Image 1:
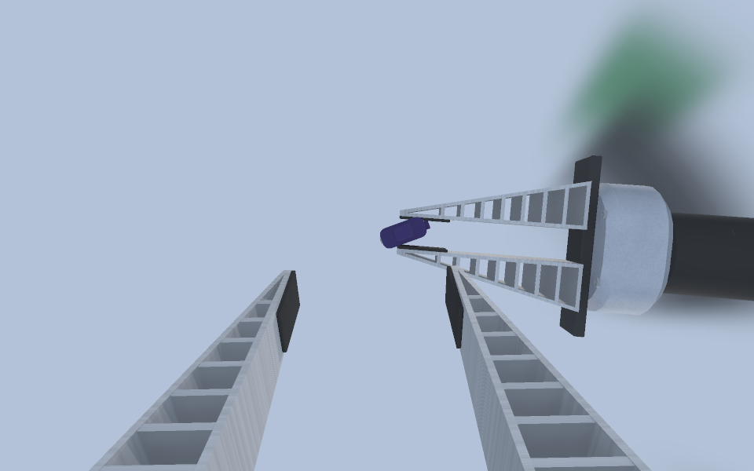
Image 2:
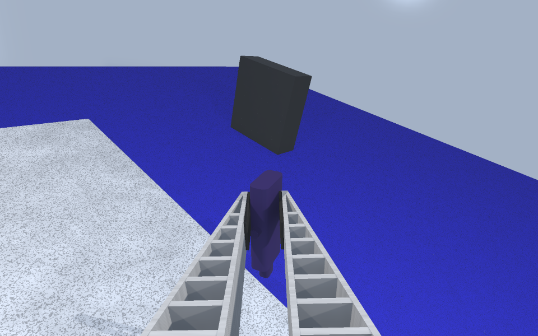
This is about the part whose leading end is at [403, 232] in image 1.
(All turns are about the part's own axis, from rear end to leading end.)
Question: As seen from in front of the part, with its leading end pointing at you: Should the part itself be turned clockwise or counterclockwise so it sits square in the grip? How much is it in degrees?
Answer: 24.3° clockwise
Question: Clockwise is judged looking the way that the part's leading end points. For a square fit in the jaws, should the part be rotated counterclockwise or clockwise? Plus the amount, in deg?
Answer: 24.3° counterclockwise
